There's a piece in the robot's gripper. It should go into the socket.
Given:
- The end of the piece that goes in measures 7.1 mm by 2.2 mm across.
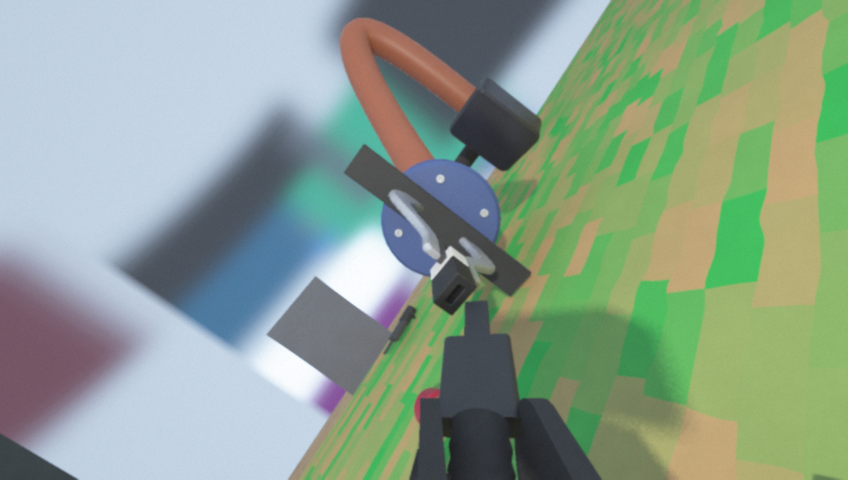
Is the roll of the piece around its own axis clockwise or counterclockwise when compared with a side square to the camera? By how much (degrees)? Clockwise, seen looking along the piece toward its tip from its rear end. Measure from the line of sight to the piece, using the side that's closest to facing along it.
Counterclockwise, 6°
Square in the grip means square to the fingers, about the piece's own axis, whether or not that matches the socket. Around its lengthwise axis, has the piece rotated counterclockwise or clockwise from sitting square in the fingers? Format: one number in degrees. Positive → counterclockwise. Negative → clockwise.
+11
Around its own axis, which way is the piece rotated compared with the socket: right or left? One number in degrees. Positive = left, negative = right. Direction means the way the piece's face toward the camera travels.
-42
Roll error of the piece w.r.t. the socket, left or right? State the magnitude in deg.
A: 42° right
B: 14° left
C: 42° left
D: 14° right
A
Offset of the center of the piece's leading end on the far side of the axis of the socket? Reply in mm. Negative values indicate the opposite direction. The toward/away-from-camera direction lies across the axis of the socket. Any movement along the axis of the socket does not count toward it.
+3
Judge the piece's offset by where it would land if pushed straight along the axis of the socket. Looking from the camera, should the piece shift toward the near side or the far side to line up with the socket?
Near side
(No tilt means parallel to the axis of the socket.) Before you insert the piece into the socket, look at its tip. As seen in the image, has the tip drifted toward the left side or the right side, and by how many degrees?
The right side, 11 degrees
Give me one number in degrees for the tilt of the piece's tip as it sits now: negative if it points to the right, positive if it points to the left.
-11°
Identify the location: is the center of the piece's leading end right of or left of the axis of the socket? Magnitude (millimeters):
Right, 6 mm
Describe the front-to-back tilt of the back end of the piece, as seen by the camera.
Leaning away from the camera
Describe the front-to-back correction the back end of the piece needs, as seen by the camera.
Leaning toward the camera
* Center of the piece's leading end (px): (476, 303)
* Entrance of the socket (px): (454, 295)
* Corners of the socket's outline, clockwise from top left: (459, 284), (465, 288), (450, 305), (444, 301)
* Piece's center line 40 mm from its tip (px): (479, 426)
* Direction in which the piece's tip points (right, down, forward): [0.13, -0.45, 0.88]
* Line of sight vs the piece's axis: 38°
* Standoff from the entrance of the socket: 4 mm
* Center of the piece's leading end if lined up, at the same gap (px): (456, 300)
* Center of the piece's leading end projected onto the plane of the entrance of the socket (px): (474, 298)
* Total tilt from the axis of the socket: 14°
